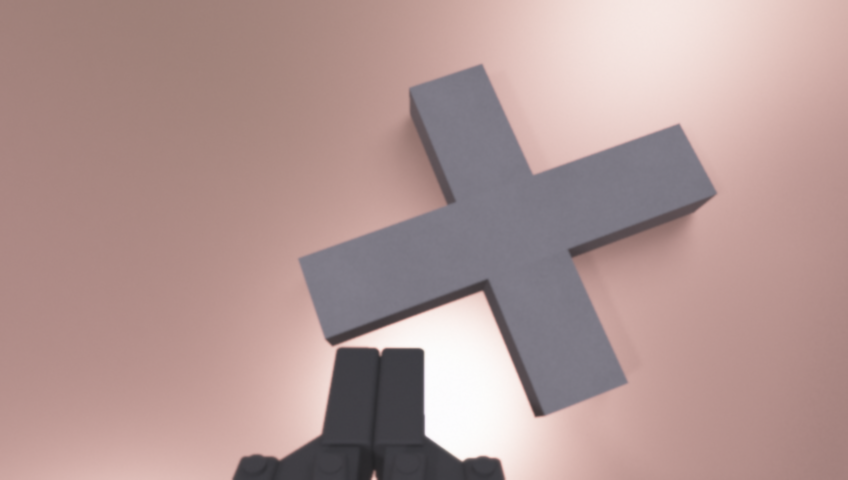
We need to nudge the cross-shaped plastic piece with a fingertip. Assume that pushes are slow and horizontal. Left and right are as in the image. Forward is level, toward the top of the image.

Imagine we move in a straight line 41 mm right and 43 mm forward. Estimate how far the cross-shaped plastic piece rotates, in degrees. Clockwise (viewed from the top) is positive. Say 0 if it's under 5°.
0
